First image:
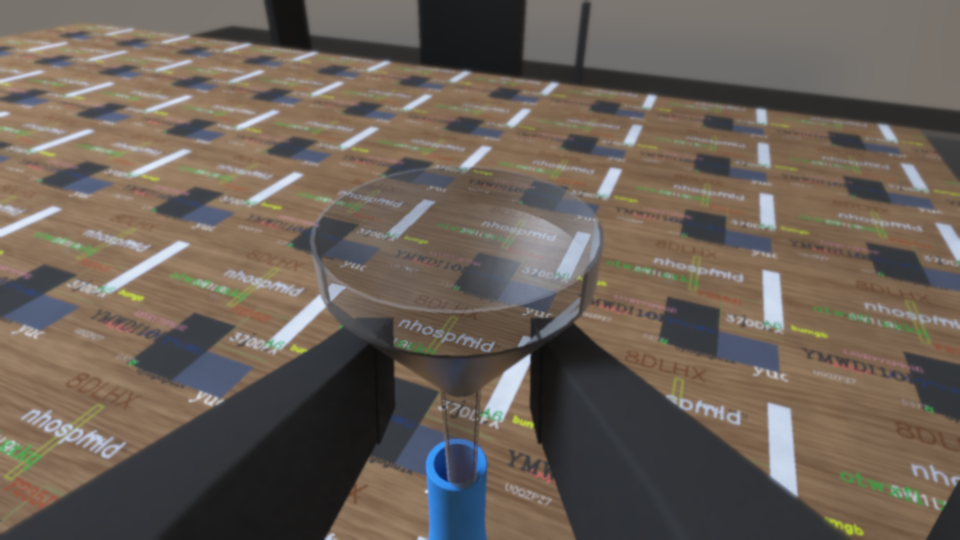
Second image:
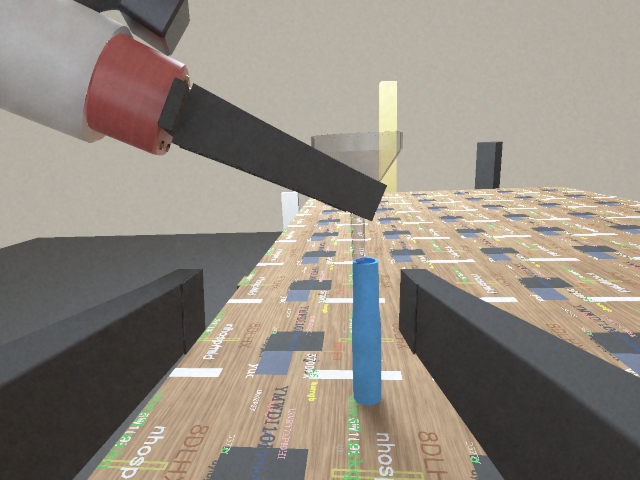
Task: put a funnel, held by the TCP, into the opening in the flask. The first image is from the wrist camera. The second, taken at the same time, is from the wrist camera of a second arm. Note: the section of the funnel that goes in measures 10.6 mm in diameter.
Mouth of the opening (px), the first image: (456, 462)
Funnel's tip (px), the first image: (462, 476)
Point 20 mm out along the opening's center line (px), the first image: (456, 418)
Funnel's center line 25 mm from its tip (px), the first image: (461, 418)
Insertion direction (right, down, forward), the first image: [-0.02, 0.82, 0.57]
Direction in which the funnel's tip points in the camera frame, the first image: [-0.01, 0.83, 0.56]
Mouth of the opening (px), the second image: (365, 260)
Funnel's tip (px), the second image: (358, 259)
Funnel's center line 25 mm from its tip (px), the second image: (357, 224)
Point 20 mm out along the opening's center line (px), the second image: (365, 233)
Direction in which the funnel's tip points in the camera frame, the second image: [0.04, 0.97, 0.23]
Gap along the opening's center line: 2 mm
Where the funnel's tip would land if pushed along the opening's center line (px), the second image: (358, 262)
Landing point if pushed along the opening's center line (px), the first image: (462, 480)
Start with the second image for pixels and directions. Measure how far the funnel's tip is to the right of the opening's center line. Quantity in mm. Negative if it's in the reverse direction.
-5
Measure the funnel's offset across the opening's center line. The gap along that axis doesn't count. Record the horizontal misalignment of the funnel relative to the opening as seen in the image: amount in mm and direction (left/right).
5 mm left
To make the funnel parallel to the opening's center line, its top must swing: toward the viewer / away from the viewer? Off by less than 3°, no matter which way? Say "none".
none
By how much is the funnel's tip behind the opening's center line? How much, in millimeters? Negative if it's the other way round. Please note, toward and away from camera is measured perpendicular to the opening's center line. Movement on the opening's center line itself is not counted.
-4
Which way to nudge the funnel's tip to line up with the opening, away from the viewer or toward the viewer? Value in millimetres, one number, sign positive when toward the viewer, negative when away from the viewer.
-4
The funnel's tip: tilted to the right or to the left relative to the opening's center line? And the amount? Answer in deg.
0°
